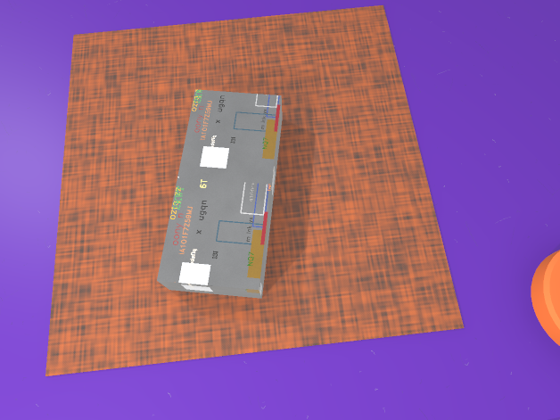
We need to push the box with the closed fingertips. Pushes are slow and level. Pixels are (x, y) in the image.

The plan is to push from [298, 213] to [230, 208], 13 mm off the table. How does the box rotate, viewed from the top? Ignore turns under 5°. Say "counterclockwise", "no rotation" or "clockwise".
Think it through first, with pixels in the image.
In the image, it goes mostly left.
The center of mass is at [227, 189].
The push's line passes below the center of mass.
Pushing left, below the center of mass, turns it clockwise.
Answer: clockwise
